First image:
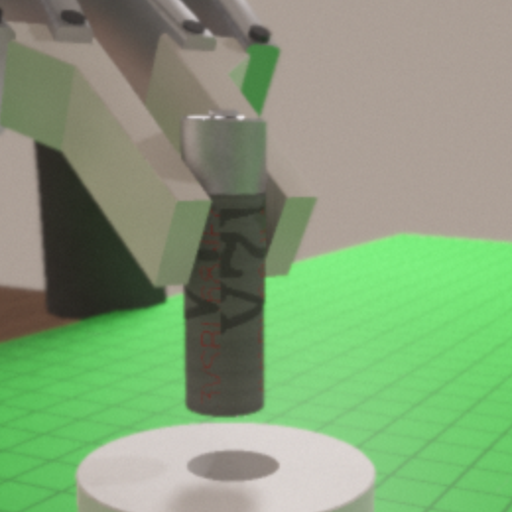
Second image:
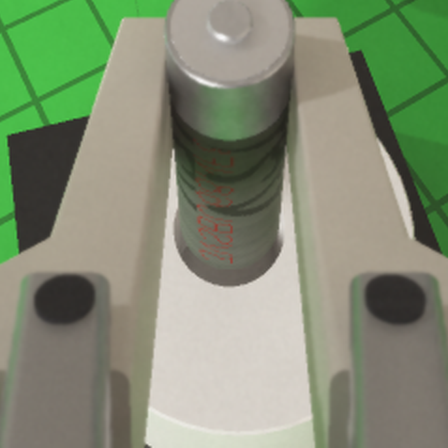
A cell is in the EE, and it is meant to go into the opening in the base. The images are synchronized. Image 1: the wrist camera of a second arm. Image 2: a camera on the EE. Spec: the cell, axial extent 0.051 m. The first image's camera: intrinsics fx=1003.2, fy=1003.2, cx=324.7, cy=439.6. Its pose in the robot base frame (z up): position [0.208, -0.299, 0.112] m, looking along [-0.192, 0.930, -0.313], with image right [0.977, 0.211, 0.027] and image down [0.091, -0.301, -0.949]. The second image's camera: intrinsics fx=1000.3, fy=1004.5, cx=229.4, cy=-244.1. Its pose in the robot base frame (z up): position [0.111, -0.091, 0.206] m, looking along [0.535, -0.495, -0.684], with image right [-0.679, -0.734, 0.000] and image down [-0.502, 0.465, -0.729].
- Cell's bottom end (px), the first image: (225, 407)
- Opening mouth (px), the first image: (233, 465)
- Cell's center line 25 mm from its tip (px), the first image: (224, 268)
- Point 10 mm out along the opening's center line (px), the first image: (233, 412)
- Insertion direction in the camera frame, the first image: [-0.03, 0.95, 0.31]
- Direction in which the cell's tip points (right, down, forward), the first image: [-0.03, 0.95, 0.31]
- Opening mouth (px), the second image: (229, 226)
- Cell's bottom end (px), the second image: (229, 217)
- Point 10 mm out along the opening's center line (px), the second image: (229, 198)
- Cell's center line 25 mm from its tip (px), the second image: (229, 134)
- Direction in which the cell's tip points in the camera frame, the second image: [0.00, 0.73, 0.68]
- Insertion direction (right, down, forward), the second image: [0.00, 0.73, 0.68]
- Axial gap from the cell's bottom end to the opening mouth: 10 mm
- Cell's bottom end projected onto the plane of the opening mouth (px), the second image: (229, 246)
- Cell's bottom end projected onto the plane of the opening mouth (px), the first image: (225, 460)
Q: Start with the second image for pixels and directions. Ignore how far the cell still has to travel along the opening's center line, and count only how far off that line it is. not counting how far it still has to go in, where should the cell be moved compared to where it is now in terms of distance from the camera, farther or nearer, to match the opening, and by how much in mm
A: farther, 3 mm
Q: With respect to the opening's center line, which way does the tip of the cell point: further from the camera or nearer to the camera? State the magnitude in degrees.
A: 0 degrees
